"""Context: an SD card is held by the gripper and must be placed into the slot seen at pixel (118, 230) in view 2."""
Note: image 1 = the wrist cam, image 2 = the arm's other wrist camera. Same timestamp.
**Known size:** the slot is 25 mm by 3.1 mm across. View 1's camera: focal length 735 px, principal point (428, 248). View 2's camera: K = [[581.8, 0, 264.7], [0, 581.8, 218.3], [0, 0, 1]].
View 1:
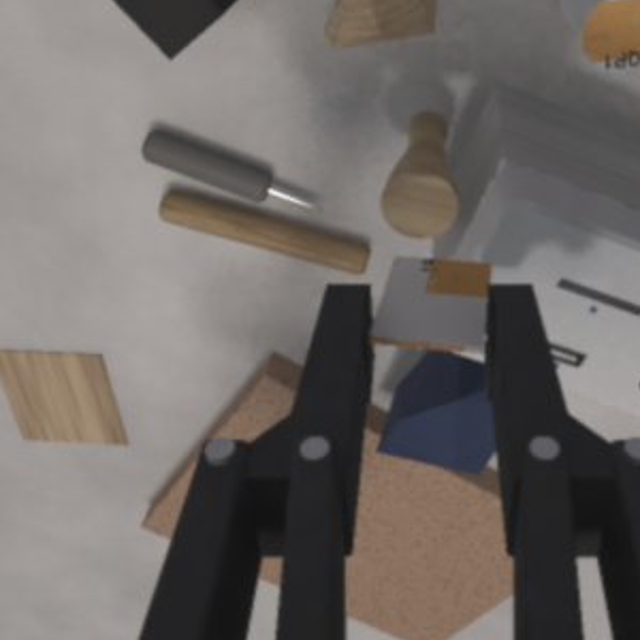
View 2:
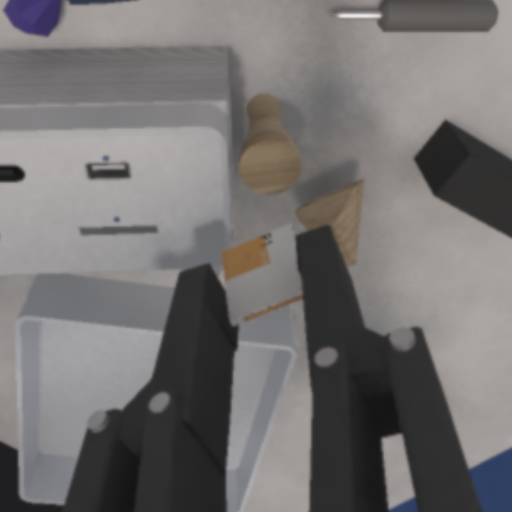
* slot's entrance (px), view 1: (601, 297)
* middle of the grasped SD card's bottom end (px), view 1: (443, 262)
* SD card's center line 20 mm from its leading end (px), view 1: (432, 311)
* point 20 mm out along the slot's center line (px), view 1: (613, 347)
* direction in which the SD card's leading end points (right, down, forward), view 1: [0.13, -0.52, 0.84]
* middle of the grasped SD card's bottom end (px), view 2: (257, 239)
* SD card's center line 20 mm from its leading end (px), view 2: (266, 280)
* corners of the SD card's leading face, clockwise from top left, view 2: (221, 251), (291, 222), (294, 227), (223, 256)
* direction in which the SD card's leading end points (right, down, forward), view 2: [-0.14, -0.54, 0.83]
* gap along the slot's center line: 9 mm
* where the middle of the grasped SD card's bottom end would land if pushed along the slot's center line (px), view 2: (256, 224)
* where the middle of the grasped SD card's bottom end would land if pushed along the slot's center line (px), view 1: (444, 243)
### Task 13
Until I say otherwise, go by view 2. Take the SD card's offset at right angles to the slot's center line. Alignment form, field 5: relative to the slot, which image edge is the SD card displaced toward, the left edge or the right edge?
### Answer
Right edge
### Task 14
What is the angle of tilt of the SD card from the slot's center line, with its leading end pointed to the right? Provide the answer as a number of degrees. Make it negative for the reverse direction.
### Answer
-5
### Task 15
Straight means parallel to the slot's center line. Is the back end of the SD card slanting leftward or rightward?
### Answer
It slants rightward.
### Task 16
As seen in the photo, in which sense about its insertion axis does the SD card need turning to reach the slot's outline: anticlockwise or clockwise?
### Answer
clockwise
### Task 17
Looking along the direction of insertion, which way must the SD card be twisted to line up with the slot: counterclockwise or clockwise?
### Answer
clockwise
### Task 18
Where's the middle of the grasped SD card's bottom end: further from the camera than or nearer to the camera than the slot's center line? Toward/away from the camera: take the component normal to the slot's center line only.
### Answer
nearer
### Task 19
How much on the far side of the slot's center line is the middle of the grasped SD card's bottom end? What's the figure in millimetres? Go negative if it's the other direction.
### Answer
-8
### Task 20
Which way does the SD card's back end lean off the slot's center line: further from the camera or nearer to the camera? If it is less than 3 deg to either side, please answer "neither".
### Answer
neither
